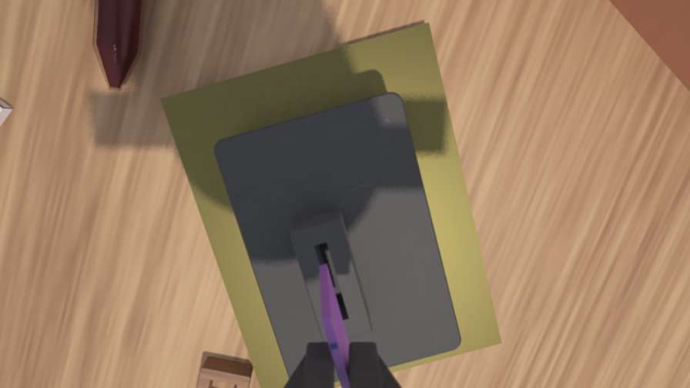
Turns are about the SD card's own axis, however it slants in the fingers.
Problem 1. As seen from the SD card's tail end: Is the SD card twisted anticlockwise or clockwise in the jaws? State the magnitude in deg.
15 degrees anticlockwise
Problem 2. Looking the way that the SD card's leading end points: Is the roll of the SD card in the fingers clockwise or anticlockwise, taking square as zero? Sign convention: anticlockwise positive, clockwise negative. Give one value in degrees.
15
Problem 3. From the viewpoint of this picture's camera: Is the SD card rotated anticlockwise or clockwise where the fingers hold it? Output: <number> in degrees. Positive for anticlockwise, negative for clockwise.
15
